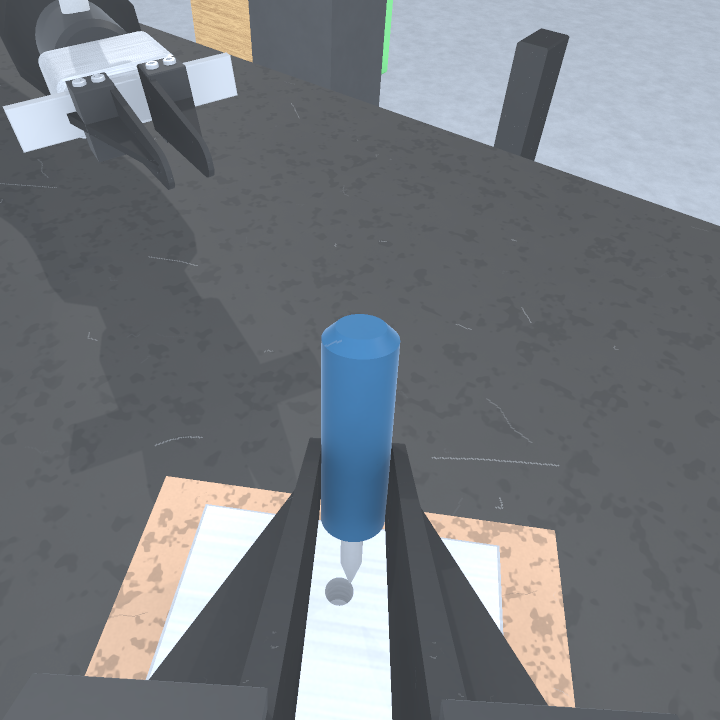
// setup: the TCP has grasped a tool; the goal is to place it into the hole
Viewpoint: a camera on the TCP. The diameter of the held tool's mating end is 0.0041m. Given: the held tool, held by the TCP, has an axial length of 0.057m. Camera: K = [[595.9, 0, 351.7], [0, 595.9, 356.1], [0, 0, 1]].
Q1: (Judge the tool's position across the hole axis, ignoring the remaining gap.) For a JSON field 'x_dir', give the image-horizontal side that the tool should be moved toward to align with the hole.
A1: left

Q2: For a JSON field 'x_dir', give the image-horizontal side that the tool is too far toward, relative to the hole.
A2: right

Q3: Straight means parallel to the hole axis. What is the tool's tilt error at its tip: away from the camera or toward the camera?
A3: The tip is off by 14° toward the camera.

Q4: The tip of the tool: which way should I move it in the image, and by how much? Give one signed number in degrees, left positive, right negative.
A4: 2°

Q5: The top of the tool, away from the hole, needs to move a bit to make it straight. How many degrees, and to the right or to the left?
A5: 2° to the right

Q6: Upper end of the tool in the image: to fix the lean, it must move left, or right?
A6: right
